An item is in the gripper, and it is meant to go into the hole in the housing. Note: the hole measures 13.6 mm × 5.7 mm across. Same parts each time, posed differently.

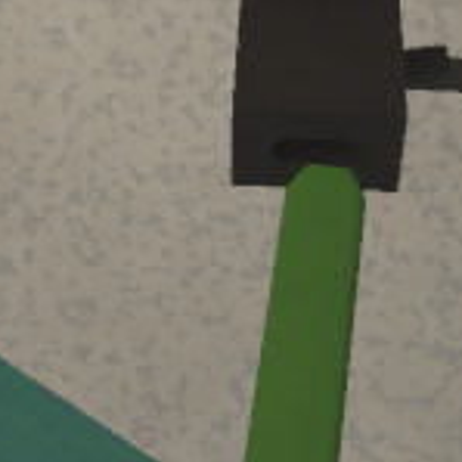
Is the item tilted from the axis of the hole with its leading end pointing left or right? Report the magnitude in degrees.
7° right

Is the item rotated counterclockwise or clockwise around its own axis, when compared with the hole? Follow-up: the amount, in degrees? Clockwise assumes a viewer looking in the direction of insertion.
1° counterclockwise

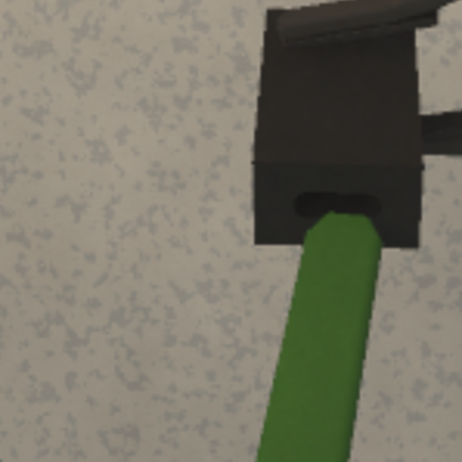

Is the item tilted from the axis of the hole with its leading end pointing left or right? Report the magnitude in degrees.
8° right

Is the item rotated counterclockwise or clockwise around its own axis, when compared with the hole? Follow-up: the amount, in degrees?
3° counterclockwise

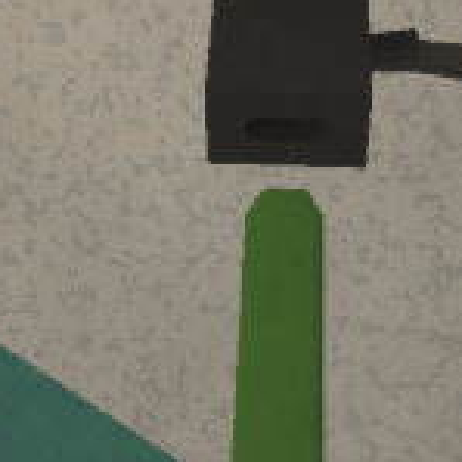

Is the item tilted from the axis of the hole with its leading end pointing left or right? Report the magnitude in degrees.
0°

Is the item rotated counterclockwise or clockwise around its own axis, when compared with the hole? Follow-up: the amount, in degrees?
0°

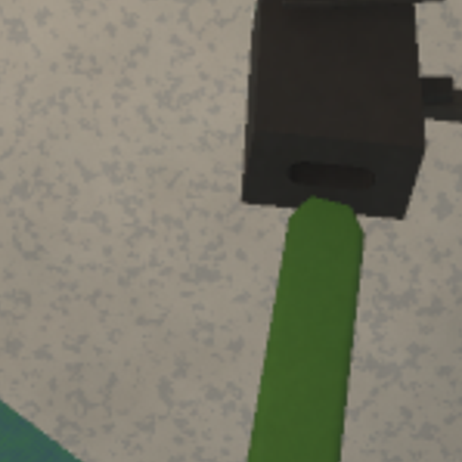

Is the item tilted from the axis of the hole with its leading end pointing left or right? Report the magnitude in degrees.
7° right

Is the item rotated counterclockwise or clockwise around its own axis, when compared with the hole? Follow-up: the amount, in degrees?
3° clockwise

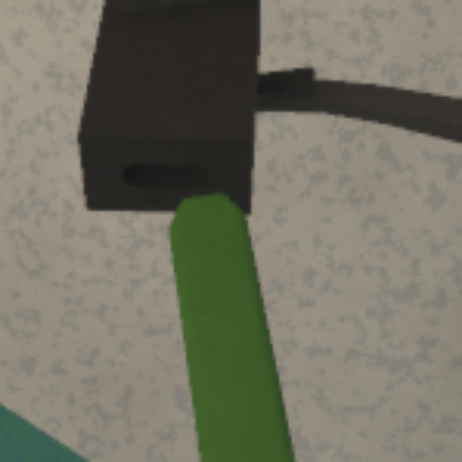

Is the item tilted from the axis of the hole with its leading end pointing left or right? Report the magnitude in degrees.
12° left

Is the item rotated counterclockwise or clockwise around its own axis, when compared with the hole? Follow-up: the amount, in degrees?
0°

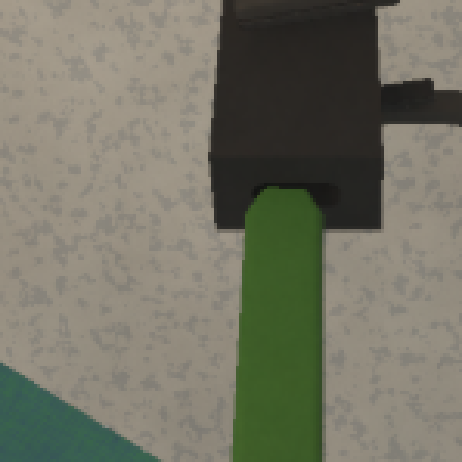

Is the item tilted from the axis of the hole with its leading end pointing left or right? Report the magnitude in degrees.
0°

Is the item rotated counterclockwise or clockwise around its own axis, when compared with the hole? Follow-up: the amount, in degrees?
3° clockwise

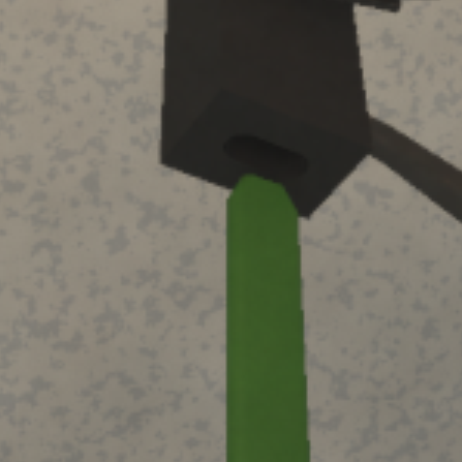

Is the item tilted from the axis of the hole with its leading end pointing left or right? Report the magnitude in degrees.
1° right

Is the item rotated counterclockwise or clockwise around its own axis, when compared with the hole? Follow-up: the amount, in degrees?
0°

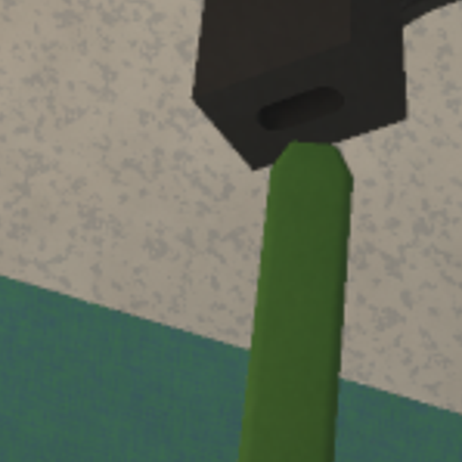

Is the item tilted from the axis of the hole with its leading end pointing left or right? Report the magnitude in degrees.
4° right

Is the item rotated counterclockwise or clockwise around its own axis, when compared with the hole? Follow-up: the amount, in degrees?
30° clockwise
